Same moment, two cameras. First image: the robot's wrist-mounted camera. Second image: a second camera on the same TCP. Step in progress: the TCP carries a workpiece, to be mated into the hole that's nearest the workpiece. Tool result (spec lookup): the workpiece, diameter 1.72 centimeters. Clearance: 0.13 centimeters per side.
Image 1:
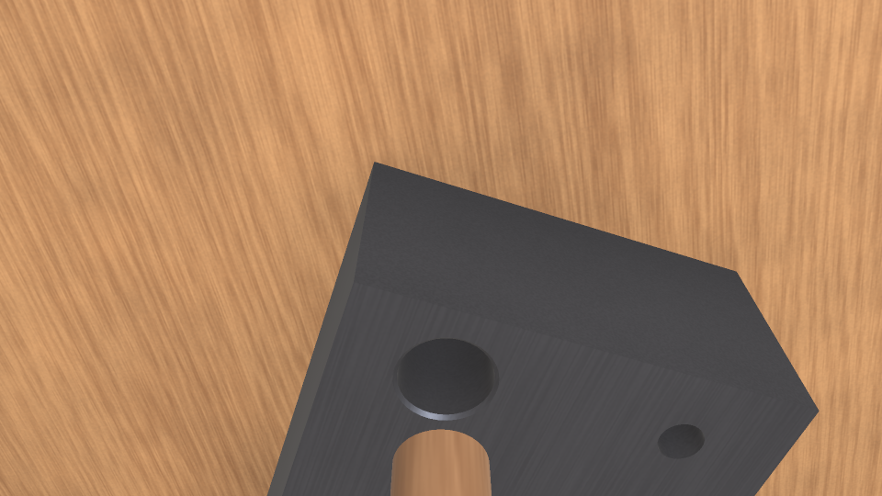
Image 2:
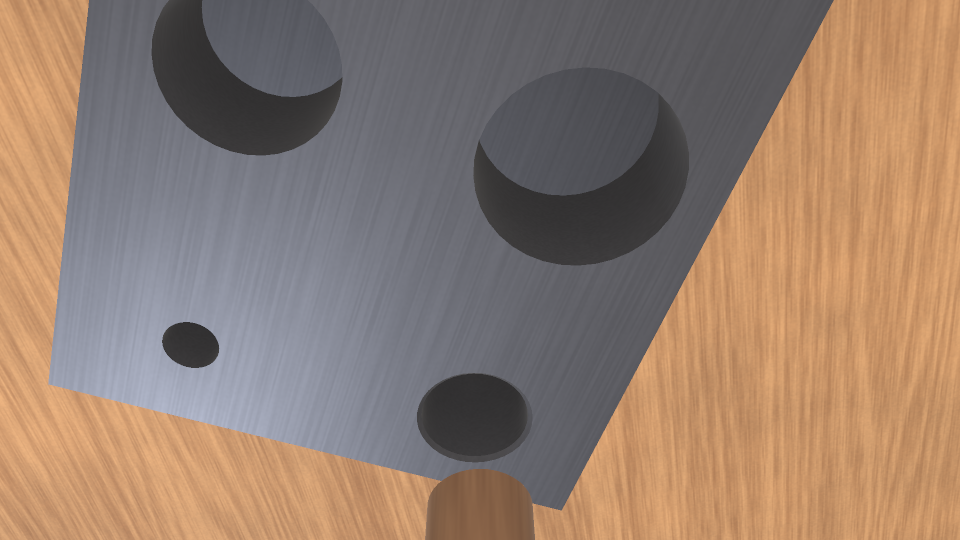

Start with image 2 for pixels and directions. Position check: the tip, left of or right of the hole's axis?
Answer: right

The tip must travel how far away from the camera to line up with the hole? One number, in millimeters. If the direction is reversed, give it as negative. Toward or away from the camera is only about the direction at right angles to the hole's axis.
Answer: 0.5

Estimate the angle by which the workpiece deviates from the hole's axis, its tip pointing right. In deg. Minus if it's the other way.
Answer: 0

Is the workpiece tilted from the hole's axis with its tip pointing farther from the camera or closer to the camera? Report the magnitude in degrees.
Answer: 0°
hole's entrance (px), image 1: x=445, y=380
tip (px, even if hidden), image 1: x=440, y=458
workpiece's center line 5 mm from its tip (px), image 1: x=440, y=479
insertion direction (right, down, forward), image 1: [0.00, -0.51, 0.86]
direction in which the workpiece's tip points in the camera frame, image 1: [0.00, -0.51, 0.86]
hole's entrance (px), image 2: x=474, y=419
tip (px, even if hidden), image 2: x=480, y=500
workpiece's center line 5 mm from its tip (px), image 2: x=480, y=523
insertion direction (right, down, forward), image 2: [0.00, -0.51, 0.86]
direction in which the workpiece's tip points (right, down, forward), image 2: [0.00, -0.51, 0.86]
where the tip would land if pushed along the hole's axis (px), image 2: x=480, y=417
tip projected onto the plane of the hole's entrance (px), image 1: x=440, y=382

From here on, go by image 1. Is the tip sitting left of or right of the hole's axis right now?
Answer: left

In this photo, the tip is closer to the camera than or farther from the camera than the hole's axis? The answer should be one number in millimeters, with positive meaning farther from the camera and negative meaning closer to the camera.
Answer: 0.5

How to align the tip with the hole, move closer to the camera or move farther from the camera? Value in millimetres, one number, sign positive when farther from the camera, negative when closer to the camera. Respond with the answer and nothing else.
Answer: -0.5
